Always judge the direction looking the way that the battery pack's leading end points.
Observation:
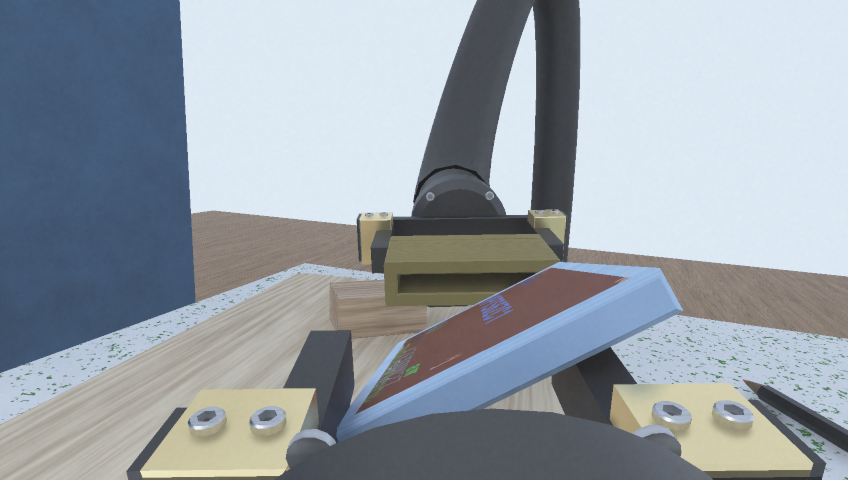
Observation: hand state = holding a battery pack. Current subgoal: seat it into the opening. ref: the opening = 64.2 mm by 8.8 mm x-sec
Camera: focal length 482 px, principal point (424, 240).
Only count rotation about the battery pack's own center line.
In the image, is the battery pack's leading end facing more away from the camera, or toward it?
away
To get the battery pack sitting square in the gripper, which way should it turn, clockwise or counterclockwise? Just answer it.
clockwise
